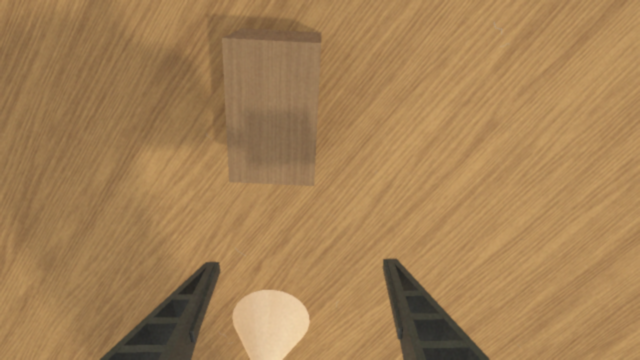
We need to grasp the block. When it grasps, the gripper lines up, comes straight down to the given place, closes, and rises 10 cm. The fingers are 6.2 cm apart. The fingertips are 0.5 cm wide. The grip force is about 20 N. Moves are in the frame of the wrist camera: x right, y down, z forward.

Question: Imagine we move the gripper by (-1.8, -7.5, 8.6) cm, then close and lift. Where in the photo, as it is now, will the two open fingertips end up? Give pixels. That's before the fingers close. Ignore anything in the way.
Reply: (224, 108) and (329, 106)

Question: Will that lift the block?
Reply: Yes.
